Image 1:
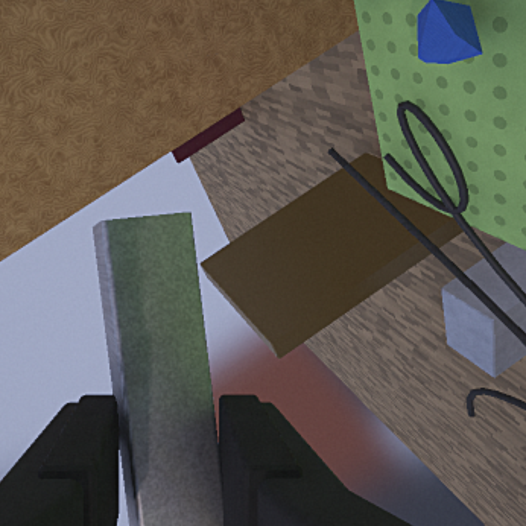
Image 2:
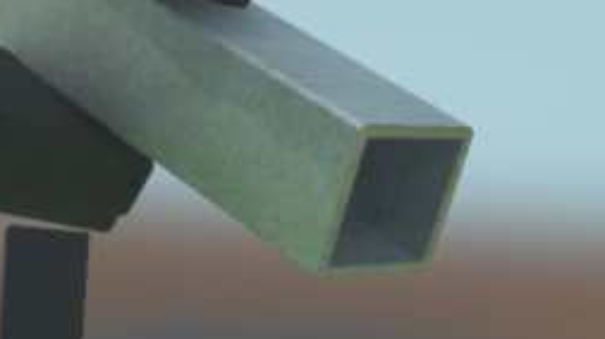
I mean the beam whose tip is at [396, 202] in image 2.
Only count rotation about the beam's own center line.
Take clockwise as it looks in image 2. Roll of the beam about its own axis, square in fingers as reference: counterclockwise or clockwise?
counterclockwise
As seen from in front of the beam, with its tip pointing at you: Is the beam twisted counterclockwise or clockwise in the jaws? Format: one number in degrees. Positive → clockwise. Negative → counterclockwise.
-14
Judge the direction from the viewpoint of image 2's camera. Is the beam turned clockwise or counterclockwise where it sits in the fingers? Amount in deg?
counterclockwise, 14 degrees
